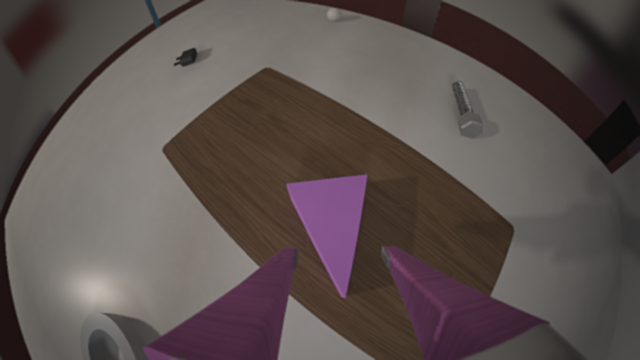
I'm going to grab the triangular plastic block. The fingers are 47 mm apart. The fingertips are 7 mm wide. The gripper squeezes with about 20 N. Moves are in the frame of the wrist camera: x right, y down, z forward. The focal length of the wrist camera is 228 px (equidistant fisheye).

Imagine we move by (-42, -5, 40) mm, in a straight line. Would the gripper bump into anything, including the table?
No.

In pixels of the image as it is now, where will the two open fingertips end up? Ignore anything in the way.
(247, 227) and (309, 229)

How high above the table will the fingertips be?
46 mm
